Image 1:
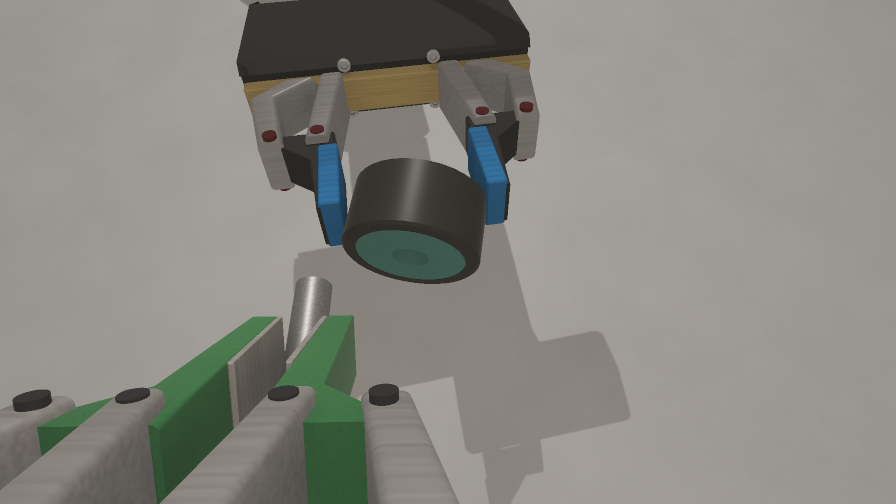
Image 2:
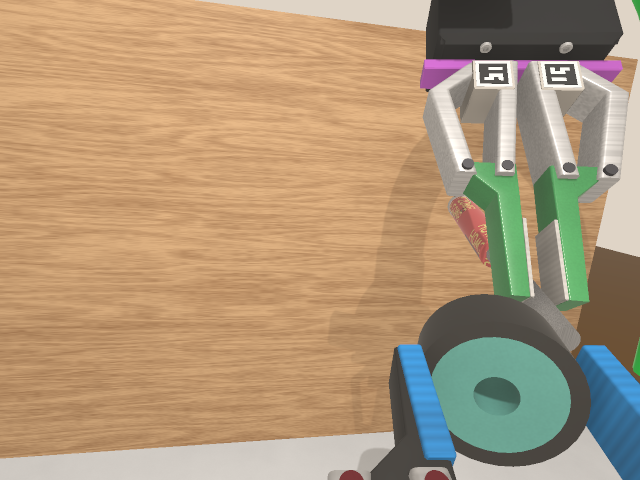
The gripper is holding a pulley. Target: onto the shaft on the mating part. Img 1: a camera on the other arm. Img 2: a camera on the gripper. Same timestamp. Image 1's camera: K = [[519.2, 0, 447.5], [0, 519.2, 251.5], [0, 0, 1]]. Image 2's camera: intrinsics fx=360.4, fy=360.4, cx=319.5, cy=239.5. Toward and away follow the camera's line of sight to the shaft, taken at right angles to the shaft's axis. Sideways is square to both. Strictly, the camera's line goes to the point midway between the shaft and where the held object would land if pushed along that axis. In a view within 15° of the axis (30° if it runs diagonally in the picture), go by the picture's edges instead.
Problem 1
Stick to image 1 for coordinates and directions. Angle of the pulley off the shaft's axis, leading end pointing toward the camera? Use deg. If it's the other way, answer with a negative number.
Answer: -11

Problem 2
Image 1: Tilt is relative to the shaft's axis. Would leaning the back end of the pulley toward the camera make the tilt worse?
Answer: Yes

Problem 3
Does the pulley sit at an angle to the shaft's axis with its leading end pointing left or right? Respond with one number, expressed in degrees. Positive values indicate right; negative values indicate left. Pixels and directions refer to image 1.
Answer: -8

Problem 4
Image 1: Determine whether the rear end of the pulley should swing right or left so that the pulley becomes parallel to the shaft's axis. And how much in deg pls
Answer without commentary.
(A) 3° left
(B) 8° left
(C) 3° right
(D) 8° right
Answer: B

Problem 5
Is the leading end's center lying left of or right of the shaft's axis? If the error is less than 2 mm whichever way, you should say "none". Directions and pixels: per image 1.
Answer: Right

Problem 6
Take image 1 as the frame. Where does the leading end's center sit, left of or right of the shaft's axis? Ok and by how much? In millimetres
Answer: Right, 26.2 mm
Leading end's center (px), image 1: (410, 257)
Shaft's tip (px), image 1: (314, 286)
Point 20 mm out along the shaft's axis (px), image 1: (321, 229)
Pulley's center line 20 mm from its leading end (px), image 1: (421, 198)
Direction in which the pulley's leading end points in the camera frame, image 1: [-0.14, 0.89, -0.43]
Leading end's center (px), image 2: (485, 356)
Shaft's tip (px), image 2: (563, 340)
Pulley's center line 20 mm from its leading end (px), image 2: (496, 395)
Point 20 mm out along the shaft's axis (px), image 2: (599, 387)
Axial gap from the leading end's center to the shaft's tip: 9.6 mm
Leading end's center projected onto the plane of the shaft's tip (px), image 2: (477, 336)
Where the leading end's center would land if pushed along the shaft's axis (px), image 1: (410, 285)

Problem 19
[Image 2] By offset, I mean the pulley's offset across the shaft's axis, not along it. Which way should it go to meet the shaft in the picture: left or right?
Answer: Right

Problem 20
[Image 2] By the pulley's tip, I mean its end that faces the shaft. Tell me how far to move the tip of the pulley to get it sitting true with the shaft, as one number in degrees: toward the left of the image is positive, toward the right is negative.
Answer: 2°

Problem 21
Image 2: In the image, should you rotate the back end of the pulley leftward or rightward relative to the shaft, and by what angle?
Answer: Rightward, 2°
